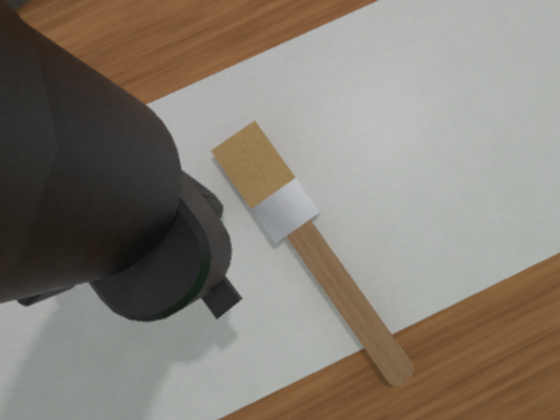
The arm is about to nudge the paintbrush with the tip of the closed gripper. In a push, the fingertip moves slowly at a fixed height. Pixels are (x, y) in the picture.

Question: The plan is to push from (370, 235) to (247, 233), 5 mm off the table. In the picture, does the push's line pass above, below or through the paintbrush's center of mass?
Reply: Through it

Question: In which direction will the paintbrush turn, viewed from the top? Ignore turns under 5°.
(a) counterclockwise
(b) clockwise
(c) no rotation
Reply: c
